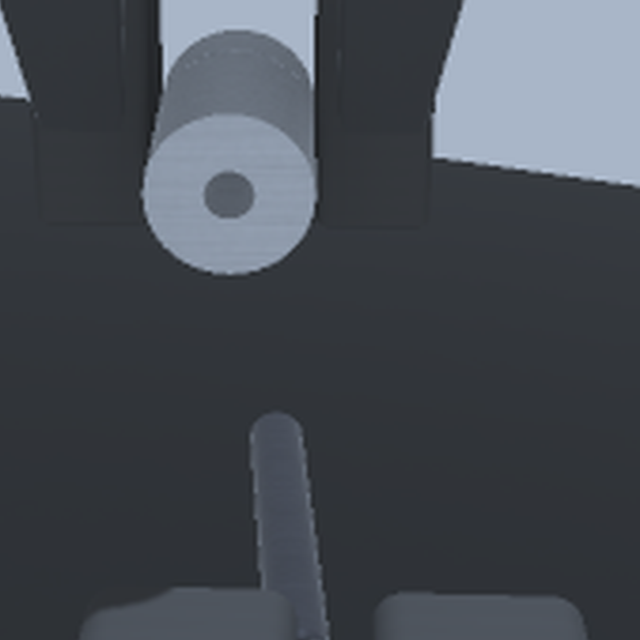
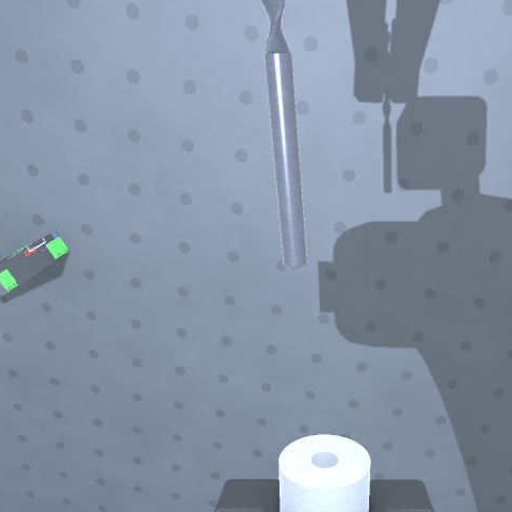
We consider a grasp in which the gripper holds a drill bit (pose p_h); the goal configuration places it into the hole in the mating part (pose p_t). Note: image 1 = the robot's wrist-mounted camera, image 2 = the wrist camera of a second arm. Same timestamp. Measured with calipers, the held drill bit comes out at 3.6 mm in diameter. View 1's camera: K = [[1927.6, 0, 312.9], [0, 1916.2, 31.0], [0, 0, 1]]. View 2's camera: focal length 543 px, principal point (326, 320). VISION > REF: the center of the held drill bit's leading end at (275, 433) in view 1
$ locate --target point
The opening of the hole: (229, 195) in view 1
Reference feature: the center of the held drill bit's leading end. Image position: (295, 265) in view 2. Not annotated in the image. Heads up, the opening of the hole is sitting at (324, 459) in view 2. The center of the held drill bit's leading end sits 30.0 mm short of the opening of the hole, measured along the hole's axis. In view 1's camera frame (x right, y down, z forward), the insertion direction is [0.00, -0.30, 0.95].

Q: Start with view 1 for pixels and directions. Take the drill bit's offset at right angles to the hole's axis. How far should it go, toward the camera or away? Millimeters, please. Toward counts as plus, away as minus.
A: +5.4 mm
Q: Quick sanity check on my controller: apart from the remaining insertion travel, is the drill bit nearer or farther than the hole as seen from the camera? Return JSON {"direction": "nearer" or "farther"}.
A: {"direction": "farther"}
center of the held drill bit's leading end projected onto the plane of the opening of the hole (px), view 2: (298, 439)
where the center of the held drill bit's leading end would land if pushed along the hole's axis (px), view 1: (281, 257)
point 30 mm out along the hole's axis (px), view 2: (325, 276)
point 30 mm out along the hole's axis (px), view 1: (212, 360)
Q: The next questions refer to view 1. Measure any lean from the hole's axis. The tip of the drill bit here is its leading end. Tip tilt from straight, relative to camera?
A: 4° away from the camera.
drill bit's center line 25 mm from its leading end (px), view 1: (295, 625)
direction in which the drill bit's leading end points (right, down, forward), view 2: [0.06, 0.91, 0.41]
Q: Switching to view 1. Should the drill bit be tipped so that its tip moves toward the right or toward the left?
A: Its tip should move toward the right.
